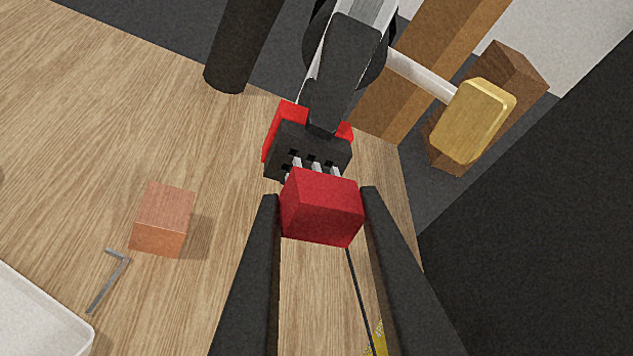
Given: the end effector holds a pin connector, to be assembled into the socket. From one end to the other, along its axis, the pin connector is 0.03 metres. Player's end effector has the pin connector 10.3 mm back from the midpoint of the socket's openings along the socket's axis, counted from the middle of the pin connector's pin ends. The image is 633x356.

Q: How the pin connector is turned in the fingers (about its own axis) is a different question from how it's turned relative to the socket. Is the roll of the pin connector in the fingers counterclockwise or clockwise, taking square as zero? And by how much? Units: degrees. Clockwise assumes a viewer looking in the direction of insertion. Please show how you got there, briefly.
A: Across its leading end, its midline runs from (289, 167) to (332, 177)
Square in the fingers, that would run from (288, 175) to (334, 168)
So it's rolled about 27° clockwise
Answer: Clockwise, 27 deg

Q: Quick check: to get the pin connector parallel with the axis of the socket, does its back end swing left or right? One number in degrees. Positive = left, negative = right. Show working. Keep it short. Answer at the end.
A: Leading end at (311, 172)
20 mm back along its center line: (320, 207)
If it were straight, that would be at (313, 204)
The difference has a component of 6.7 px right
At about 2.84 px/mm, that's 6.7 / 2.84 = 2.4 mm
Its back end leans asin(2.4 / 20) = 7° that way, so its leading end points left
Answer: +7

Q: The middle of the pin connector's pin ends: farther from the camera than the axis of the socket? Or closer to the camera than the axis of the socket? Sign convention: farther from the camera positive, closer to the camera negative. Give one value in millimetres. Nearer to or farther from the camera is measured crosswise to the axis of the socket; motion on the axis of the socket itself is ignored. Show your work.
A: Leading end at (311, 172), socket at (307, 166)
Gap along the axis ≈ 10.3 mm
Pushed straight in, it lands at (310, 158)
Its miss has a component of 8.0 px closer to the camera
Scale that way ≈ 2.0 px/mm
Offset = 8.0 / 2.0 = 4.0 mm
Answer: -4.0

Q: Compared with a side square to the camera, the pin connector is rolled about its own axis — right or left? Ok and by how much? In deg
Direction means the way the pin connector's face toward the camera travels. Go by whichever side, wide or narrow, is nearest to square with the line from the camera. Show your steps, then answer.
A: Across its leading end, its midline runs from (289, 167) to (332, 177)
Square to the camera, that would run from (288, 178) to (334, 166)
So it's rolled about 34° right
Answer: Right, 34 deg

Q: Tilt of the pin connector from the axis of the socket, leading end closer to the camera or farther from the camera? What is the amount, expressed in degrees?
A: Closer, 4 deg

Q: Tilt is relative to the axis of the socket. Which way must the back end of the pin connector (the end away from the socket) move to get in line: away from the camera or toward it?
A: Toward it
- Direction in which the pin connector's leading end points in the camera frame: [-0.14, -0.62, 0.78]
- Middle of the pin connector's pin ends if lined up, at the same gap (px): (308, 180)
